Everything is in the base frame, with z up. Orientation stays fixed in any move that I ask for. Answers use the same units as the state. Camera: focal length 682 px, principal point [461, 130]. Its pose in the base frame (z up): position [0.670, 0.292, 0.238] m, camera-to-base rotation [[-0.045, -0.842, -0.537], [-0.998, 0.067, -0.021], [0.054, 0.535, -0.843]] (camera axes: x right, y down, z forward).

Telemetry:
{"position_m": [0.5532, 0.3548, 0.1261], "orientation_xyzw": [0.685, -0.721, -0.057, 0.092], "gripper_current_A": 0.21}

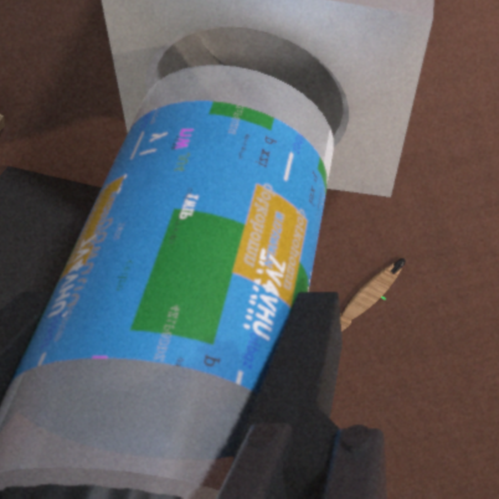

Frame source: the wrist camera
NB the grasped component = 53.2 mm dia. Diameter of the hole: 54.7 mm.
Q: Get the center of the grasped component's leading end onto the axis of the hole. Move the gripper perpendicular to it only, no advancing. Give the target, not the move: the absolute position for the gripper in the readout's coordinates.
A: [0.5533, 0.3545, 0.1261]

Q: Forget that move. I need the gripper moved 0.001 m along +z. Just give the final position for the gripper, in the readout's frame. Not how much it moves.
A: [0.5532, 0.3548, 0.1271]

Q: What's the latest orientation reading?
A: [0.685, -0.721, -0.057, 0.092]
